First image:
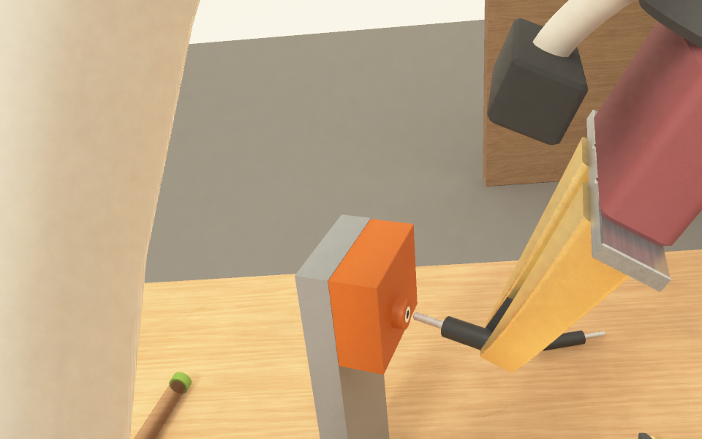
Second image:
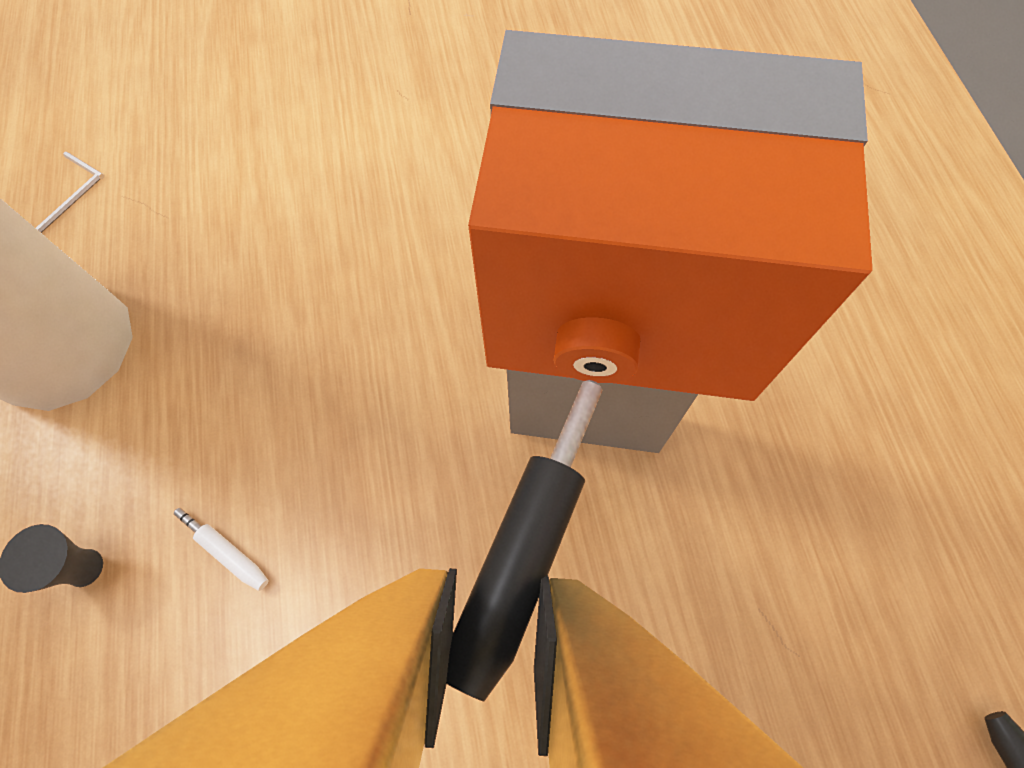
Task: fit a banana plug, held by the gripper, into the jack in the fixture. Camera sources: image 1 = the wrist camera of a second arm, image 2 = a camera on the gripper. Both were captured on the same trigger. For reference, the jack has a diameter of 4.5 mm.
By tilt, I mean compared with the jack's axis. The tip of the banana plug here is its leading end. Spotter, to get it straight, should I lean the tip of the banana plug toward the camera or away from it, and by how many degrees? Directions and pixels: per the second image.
Toward the camera, 2°
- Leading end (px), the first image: (414, 315)
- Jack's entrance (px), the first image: (407, 314)
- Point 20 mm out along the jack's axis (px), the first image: (446, 320)
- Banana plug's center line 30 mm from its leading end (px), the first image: (468, 334)
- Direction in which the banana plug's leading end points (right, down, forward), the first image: [-0.80, -0.21, 0.56]
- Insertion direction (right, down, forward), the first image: [-0.93, -0.11, 0.35]
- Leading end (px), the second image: (593, 384)
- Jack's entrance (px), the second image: (595, 366)
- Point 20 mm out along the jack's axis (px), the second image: (584, 469)
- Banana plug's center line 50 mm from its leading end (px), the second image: (481, 650)
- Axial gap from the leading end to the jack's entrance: 3.6 mm
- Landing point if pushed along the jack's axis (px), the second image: (595, 366)
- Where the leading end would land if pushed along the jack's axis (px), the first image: (407, 314)
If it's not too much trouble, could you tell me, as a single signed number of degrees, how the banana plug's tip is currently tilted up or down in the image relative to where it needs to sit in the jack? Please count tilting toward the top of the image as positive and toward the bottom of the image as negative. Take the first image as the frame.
+9°
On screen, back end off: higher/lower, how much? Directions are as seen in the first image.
Lower, 9°
